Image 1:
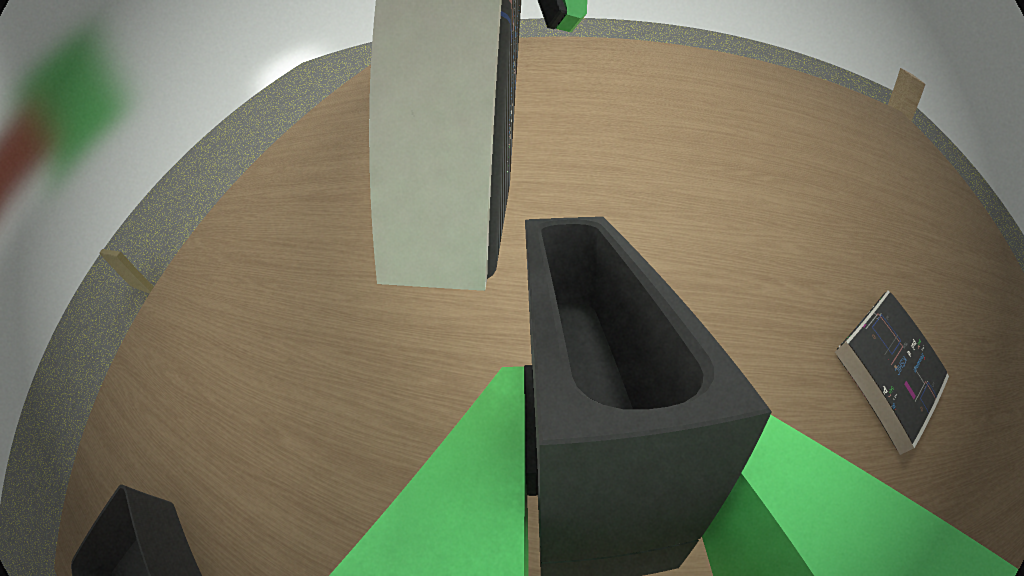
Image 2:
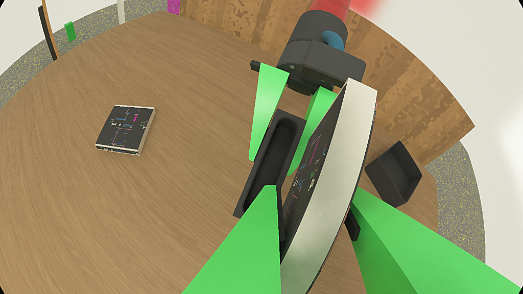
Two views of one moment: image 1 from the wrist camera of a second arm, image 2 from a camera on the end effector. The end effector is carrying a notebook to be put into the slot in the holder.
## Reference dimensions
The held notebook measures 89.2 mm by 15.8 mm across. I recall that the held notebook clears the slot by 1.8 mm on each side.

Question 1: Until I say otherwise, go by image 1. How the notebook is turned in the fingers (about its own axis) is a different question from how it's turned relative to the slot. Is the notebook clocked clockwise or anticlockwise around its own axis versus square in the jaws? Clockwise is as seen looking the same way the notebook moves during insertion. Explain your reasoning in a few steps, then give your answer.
Across its leading end, its midline runs from (440, 207) to (506, 210)
Square in the fingers, that would run from (440, 210) to (503, 206)
So it's rolled about 26° clockwise
Answer: Clockwise
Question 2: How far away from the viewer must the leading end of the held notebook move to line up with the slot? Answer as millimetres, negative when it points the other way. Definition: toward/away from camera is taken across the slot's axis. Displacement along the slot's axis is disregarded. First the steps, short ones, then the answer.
Leading end at (472, 208), slot at (591, 266)
Gap along the axis ≈ 13.8 mm
Pushed straight in, it lands at (478, 262)
Its miss has a component of 8.1 px away from the viewer
Scale that way ≈ 1.45 px/mm
Offset = 8.1 / 1.45 = 5.6 mm
Answer: -5.6
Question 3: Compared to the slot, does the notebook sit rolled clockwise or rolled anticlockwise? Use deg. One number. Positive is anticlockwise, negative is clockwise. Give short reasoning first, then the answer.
Across its leading end, its midline runs from (440, 207) to (506, 210)
Matched to the slot, that would run from (440, 207) to (506, 210)
So it's rolled about 0°
Answer: 0
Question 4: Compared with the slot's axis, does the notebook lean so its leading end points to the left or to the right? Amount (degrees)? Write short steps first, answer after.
Leading end at (472, 208)
30 mm back along its center line: (478, 81)
If it were straight, that would be at (462, 82)
The difference has a component of 15.9 px to the right
At about 4.42 px/mm, that's 15.9 / 4.42 = 3.6 mm
Its tail end leans asin(3.6 / 30) = 7° that way, so its leading end points to the left
Answer: Left, 7 degrees
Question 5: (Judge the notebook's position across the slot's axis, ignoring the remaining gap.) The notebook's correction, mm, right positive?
27.3 mm
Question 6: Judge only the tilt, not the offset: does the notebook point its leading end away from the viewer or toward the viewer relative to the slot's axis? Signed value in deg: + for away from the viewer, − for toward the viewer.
1
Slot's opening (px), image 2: (271, 167)
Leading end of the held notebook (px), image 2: (301, 187)
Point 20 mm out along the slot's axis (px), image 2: (273, 166)
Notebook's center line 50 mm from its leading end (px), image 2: (314, 188)
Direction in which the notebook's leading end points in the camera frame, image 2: [0.08, 0.20, 0.98]
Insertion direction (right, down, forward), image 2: [-0.03, 0.14, 0.99]
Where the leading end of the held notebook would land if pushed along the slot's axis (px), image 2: (297, 185)
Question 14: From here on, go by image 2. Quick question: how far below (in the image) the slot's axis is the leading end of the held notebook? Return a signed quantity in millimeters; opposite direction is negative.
16.1
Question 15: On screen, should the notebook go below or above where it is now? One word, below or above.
above
